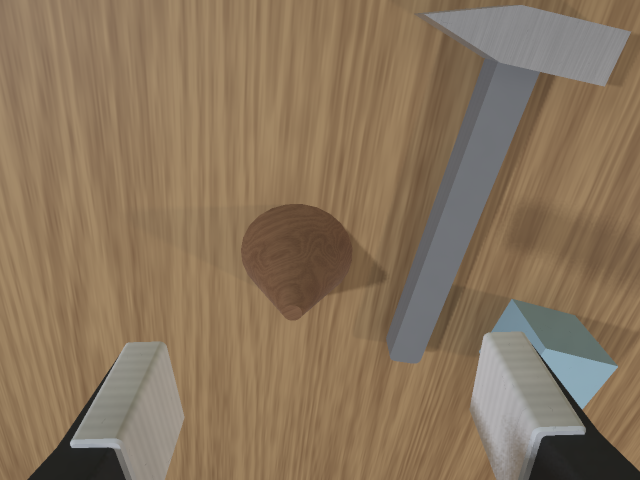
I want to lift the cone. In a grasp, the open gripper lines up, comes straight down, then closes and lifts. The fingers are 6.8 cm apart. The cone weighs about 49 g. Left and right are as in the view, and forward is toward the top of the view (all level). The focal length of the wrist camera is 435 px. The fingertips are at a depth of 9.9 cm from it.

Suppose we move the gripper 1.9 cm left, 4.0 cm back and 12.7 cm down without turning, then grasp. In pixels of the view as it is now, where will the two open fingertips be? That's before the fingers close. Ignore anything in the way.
(220, 254) and (349, 250)

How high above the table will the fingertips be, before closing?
3.2 cm

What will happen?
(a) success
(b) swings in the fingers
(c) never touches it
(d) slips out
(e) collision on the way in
d
